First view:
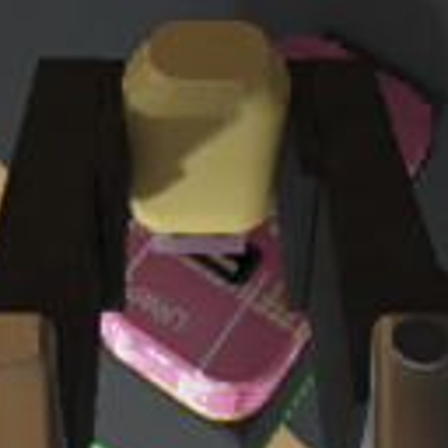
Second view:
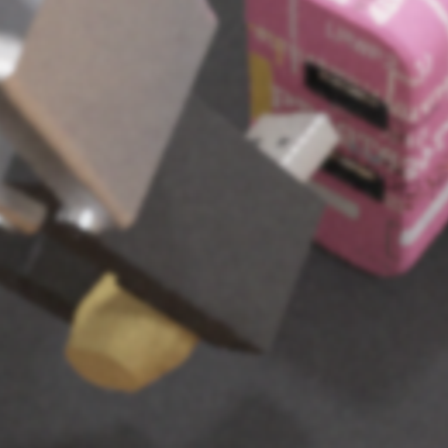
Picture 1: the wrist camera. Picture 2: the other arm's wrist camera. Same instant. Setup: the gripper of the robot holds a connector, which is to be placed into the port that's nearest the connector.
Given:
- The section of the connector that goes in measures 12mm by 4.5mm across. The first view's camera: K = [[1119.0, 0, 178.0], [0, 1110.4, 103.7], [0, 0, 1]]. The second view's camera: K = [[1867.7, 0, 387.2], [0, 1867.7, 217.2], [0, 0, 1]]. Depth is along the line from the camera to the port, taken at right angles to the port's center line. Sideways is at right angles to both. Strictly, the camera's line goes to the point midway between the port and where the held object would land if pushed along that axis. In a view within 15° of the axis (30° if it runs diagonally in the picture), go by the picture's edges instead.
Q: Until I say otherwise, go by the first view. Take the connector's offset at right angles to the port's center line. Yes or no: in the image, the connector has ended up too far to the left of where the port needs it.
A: Yes
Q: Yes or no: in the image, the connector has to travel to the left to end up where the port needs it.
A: No
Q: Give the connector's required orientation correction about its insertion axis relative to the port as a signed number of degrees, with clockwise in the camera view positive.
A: 35°
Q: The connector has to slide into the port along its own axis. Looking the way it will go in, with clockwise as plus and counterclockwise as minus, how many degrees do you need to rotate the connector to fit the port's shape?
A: +35°
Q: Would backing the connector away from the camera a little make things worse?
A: No
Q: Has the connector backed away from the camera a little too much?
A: No
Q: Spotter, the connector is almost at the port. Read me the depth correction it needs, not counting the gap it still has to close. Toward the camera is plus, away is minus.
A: -3.8 mm
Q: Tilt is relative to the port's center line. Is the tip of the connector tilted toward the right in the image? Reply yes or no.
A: yes
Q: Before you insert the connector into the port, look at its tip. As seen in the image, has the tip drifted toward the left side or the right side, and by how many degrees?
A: The right side, 2 degrees
